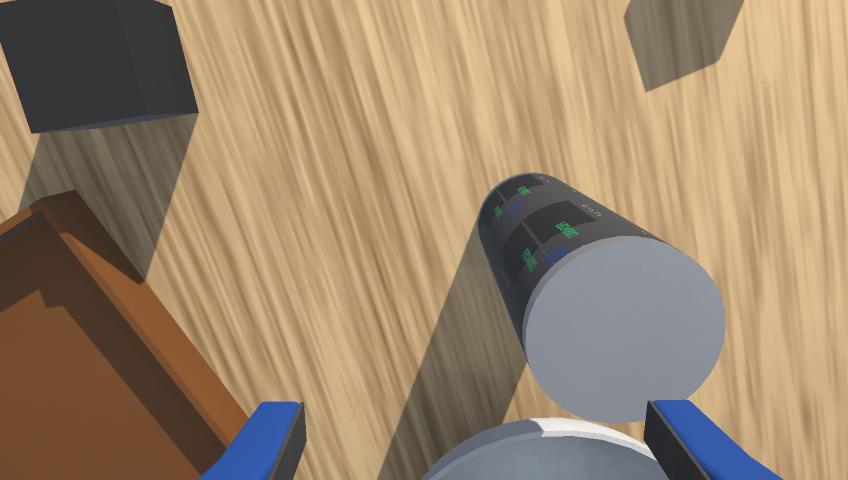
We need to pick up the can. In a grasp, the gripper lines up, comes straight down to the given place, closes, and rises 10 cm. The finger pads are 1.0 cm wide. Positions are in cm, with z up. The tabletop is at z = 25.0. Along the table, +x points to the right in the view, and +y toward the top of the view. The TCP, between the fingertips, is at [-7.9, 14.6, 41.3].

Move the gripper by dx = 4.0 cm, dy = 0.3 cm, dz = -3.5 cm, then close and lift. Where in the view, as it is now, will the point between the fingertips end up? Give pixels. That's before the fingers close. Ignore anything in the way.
[608, 337]

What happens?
It's held firmly, and lifts cleanly.
